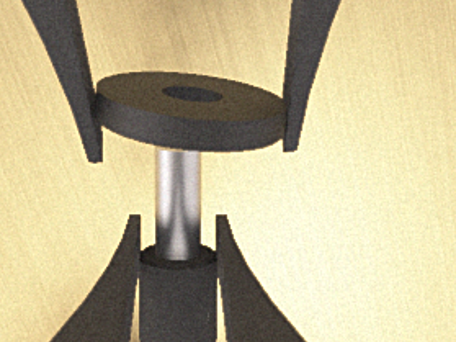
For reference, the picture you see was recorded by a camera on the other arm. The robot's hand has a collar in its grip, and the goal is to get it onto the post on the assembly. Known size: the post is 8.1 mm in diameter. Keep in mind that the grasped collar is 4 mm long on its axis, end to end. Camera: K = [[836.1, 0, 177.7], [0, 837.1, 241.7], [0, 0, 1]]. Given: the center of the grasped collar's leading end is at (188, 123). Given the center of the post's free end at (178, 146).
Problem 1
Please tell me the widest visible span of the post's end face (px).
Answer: 48

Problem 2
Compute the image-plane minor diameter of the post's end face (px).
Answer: 10

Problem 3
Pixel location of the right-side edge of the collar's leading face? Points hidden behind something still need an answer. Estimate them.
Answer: (282, 133)

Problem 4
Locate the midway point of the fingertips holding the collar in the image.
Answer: (191, 142)

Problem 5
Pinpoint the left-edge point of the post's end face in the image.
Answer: (154, 146)

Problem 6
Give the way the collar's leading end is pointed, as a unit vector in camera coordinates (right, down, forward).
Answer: [-0.10, 0.91, 0.39]

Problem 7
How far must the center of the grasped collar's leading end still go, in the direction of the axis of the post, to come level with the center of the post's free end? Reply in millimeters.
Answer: 7.0 mm

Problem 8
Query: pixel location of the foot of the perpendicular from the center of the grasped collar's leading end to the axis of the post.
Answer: (178, 104)

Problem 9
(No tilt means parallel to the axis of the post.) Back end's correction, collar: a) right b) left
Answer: b

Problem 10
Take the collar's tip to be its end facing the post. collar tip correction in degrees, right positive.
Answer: 6

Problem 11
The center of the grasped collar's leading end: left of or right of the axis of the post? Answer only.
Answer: right

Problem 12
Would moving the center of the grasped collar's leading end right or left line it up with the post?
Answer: left

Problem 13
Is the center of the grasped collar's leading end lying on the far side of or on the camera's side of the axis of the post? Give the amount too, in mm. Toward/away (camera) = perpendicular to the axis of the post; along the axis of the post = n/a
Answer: 17.0 mm to the camera's side

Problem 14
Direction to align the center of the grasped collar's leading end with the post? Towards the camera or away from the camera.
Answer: away

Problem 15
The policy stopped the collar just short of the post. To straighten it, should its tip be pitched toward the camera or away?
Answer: Its tip should be pitched toward the camera.
